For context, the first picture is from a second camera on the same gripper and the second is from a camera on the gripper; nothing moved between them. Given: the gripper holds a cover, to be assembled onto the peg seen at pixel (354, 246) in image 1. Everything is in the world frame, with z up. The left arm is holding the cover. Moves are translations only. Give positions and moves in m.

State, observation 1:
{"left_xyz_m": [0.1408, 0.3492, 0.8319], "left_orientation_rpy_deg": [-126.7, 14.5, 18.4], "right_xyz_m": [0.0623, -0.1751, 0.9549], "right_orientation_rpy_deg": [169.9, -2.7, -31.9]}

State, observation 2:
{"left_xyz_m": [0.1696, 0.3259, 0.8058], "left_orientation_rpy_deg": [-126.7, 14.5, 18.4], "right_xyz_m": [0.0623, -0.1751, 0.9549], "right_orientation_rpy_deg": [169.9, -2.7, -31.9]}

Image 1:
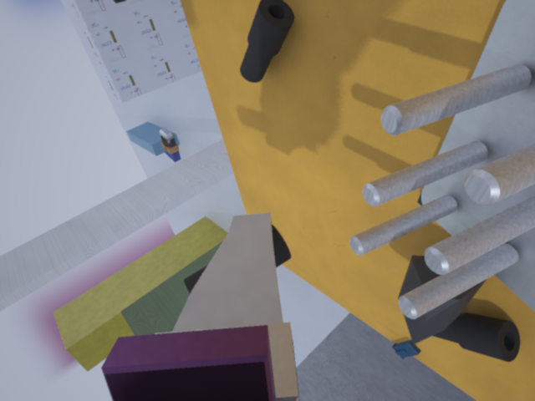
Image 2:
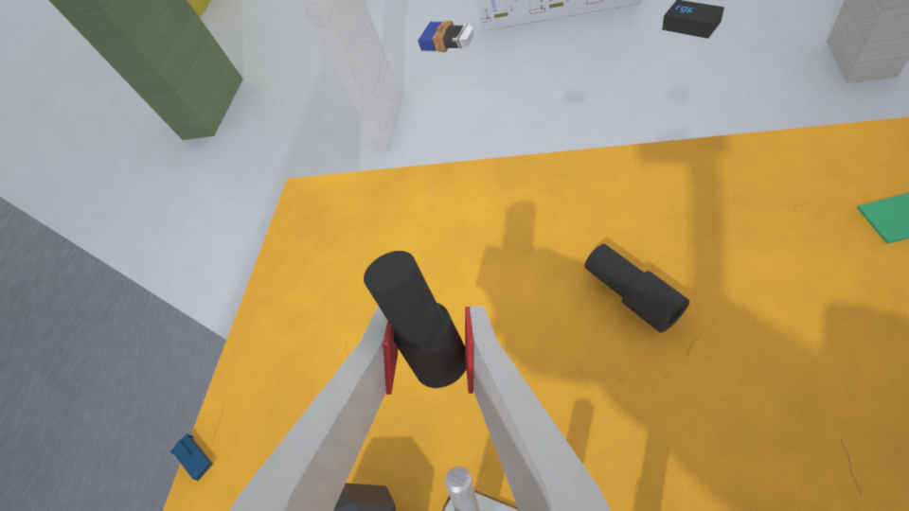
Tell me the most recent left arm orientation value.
[-126.7, 14.5, 18.4]

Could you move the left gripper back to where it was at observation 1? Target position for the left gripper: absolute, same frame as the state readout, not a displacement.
[0.1408, 0.3492, 0.8319]
